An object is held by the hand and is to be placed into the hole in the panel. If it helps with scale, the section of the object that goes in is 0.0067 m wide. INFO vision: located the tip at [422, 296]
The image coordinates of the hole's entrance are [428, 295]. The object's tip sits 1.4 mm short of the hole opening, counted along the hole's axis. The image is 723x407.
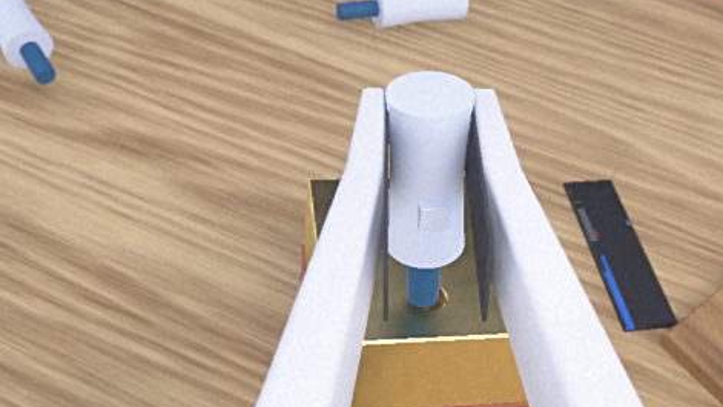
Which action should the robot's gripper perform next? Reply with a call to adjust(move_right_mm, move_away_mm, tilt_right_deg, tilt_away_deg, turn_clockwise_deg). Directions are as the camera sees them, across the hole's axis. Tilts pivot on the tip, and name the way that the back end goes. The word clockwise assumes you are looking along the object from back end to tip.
adjust(1.2, 1.8, 6, -1, 0)
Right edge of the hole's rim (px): [446, 299]
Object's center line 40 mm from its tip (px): [428, 137]
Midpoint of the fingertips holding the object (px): [427, 125]
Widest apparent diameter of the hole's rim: 36 px
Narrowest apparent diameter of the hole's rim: 26 px
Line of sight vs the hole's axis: 44.2 degrees
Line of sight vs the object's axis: 45.3 degrees
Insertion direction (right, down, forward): [-0.09, 0.83, 0.56]
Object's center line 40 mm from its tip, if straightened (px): [449, 142]
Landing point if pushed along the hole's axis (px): [421, 300]
